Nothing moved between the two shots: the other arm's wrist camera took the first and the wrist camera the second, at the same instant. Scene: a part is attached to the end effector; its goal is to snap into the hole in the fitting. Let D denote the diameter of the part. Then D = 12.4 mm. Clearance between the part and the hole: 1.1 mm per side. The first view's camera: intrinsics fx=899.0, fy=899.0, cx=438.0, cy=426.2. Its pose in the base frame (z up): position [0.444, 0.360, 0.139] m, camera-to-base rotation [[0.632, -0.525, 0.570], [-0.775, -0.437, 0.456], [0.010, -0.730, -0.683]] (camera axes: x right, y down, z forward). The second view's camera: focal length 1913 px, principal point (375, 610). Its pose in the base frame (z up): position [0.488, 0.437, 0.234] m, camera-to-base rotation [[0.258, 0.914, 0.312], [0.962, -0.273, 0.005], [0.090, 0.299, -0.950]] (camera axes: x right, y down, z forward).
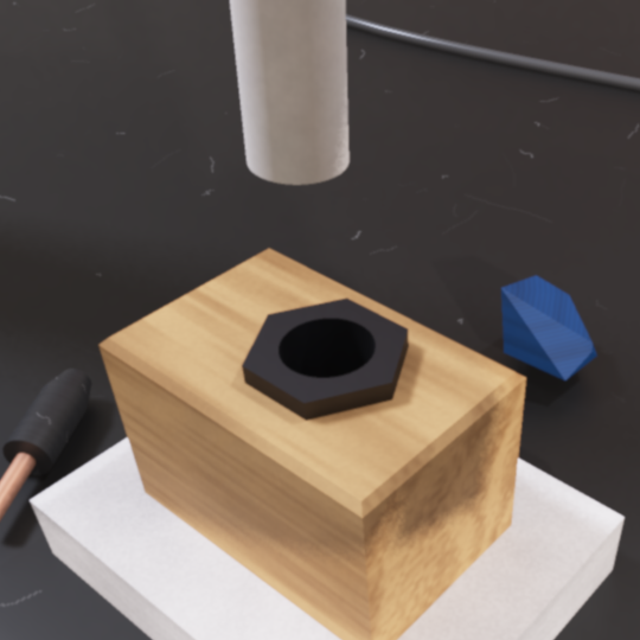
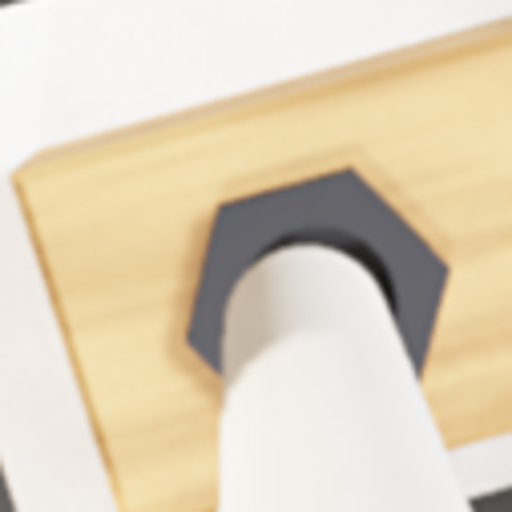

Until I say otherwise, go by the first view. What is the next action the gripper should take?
Tilt the part's rear end 2° to the left, pivoting on its tip. Move the part 1.4 mm to the right and 4.0 mm further from the camera. Then push it straight in.
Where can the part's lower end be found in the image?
(298, 160)
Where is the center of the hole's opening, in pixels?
(327, 346)
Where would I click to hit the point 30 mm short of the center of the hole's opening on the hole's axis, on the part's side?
(309, 162)
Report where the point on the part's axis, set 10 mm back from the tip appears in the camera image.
(293, 79)
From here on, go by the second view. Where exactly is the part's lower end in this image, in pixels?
(306, 328)
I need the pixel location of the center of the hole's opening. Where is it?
(318, 306)
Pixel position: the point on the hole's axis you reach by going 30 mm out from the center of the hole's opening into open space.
(342, 362)
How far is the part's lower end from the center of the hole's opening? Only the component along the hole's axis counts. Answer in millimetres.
32.4 mm
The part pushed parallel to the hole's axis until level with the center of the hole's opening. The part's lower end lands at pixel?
(286, 273)
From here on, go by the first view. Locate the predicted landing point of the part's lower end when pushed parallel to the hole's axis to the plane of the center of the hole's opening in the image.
(319, 364)
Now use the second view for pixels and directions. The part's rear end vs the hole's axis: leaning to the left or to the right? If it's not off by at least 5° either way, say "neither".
neither
